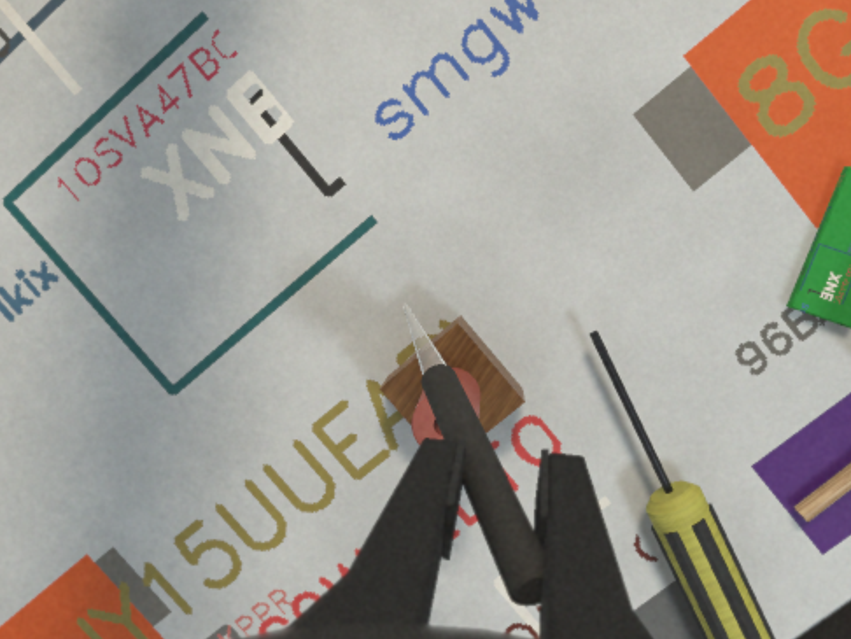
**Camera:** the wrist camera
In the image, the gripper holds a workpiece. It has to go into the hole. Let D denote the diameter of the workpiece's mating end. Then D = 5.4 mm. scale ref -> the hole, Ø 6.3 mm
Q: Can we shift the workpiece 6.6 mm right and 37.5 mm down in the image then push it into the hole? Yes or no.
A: No. Swing the workpiece's back end 16.3° left and 18.4° up in the image, pivoting on its tip. Then make that move, and slide it straight in.

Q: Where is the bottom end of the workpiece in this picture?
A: [405, 306]

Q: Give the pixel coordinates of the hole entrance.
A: [444, 425]

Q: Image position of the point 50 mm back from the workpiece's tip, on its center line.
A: [459, 424]

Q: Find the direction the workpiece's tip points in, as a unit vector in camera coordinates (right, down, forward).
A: [-0.23, -0.45, 0.86]

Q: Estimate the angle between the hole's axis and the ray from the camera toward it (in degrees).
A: 14.6°

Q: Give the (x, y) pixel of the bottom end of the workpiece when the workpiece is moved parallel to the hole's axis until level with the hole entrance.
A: [420, 291]

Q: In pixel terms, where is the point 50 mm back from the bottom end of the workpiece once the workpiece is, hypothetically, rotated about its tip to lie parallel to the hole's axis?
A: [373, 337]
